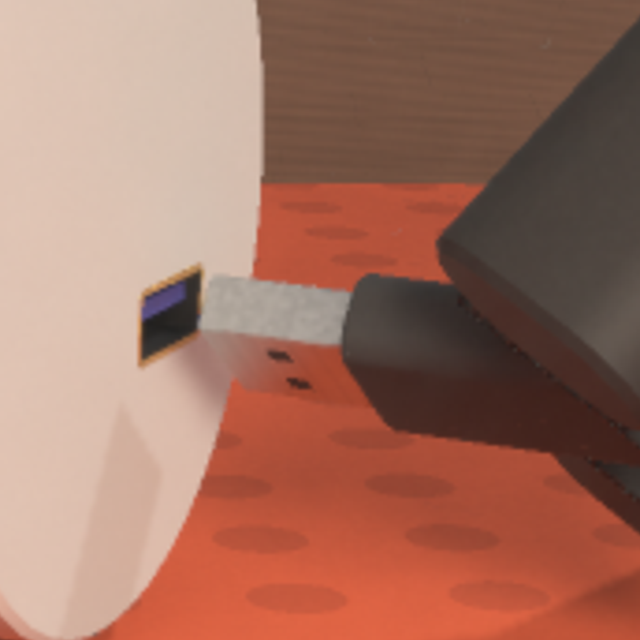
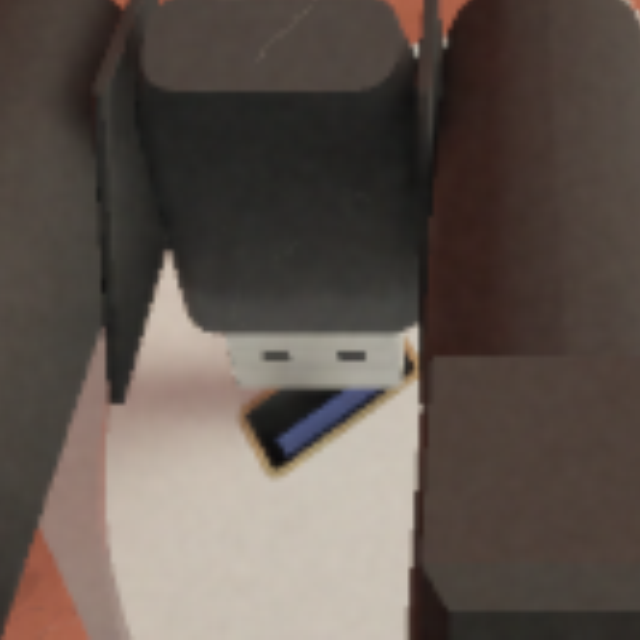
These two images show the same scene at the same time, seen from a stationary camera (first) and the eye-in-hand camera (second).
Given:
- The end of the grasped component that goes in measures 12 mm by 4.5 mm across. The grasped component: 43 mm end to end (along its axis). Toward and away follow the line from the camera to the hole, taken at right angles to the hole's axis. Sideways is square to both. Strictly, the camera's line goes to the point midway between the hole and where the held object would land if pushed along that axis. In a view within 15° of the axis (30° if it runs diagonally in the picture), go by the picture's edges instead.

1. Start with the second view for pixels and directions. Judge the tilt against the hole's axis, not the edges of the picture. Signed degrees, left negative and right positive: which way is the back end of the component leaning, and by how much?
+2.8°
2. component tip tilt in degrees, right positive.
-2.8
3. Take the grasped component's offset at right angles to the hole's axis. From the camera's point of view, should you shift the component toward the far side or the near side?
The near side
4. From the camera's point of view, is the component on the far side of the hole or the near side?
The far side
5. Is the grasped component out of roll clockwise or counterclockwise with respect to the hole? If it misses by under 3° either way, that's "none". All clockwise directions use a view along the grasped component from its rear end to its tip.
Clockwise
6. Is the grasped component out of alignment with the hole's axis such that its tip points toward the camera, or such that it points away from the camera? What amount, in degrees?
Toward, 0.8°
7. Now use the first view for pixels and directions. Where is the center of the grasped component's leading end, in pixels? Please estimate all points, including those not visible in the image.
[227, 332]
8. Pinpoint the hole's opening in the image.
[170, 314]
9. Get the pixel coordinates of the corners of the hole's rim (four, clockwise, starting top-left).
[141, 298], [200, 268], [198, 330], [139, 362]
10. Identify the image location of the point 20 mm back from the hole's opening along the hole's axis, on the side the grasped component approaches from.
[422, 344]
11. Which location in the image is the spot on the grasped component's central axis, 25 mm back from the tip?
[542, 375]
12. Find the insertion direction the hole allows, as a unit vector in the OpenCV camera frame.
[-0.93, -0.14, 0.33]
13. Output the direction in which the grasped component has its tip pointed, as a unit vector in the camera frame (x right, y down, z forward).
[-0.91, -0.16, 0.37]
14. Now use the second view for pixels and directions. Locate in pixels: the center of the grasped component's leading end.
[321, 356]
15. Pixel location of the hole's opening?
[330, 392]
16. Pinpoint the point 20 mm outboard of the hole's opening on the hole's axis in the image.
[299, 281]
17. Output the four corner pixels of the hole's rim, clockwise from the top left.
[242, 415], [384, 315], [417, 369], [274, 473]
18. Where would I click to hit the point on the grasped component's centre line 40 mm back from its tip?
[275, 71]
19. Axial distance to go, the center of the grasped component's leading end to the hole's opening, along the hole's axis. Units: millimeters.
4.7 mm
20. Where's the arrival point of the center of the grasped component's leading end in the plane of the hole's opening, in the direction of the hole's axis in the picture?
[328, 380]
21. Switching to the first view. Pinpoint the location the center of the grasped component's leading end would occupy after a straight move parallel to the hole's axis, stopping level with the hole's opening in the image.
[169, 325]
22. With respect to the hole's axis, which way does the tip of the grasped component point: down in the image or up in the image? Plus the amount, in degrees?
Up, 0.7°
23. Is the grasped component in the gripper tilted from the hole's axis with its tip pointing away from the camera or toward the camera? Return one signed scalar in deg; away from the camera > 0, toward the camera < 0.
2.8
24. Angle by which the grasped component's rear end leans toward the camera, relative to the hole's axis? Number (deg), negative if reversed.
2.8
